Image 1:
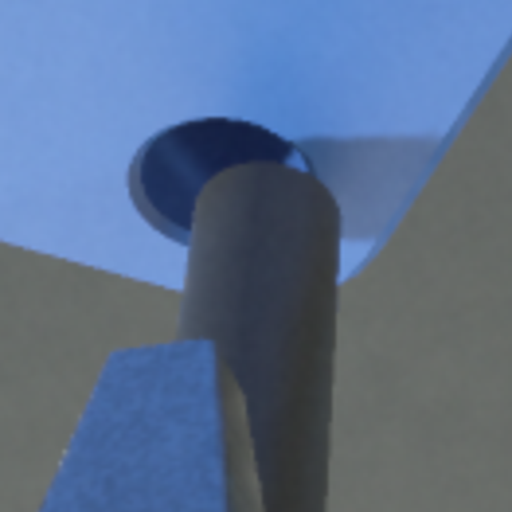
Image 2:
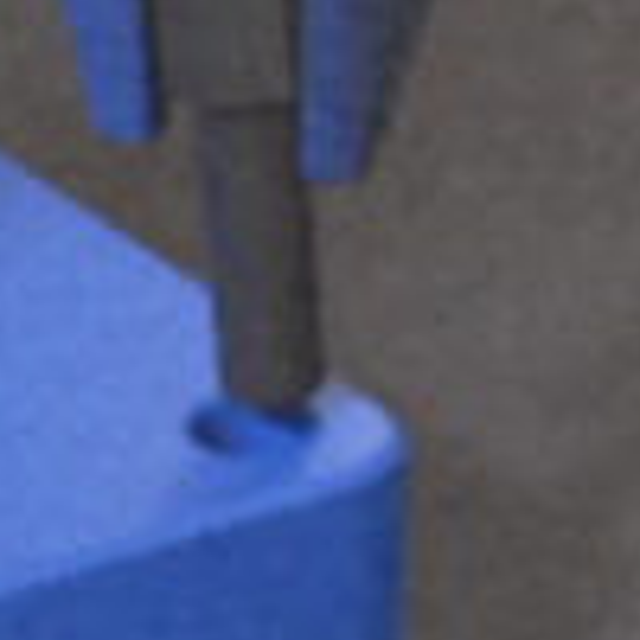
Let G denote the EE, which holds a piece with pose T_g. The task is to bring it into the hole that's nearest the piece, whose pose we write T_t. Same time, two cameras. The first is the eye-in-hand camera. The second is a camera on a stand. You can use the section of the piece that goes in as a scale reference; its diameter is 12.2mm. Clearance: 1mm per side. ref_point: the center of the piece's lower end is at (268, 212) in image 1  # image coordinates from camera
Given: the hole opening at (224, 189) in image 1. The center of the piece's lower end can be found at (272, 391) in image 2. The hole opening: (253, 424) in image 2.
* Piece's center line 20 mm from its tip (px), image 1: (250, 392)
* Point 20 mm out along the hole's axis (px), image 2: (255, 262)
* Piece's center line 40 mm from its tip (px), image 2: (243, 58)
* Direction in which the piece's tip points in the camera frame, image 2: [0.07, 0.93, 0.36]
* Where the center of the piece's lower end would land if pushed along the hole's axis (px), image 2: (272, 412)
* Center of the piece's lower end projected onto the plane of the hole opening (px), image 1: (270, 190)

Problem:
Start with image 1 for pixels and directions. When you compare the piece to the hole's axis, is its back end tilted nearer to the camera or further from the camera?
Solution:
Nearer

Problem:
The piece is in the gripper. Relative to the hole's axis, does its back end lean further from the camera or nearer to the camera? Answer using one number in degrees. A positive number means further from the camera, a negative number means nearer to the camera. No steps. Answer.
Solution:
-5

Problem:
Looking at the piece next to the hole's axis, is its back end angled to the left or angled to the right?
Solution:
Left

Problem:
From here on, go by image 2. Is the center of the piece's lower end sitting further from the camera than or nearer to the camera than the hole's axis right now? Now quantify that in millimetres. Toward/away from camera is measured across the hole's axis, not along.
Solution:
Further, 3.2 mm

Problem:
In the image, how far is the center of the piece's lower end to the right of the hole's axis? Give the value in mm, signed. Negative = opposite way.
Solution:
+2.1
